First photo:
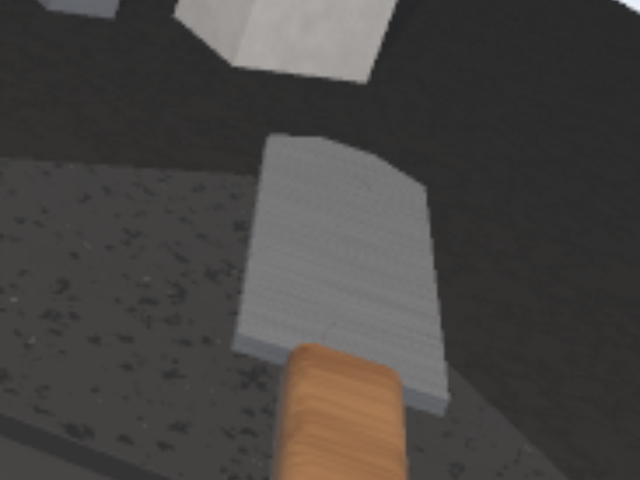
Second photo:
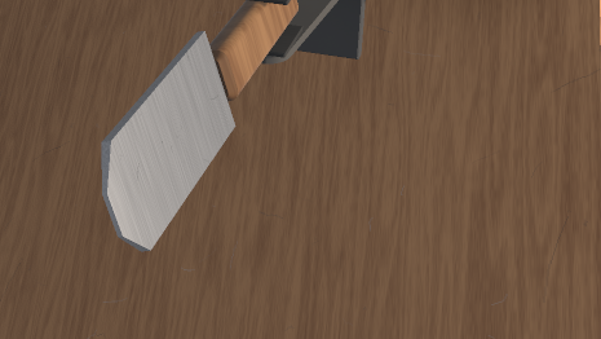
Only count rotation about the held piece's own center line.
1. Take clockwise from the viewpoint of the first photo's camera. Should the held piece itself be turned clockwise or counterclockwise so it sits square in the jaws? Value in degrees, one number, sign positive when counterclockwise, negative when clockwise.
19
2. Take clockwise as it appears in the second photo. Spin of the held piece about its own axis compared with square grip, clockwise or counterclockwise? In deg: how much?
Counterclockwise, 19°
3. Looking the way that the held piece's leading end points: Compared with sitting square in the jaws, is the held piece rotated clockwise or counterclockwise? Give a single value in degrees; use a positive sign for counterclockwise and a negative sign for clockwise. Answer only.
-19
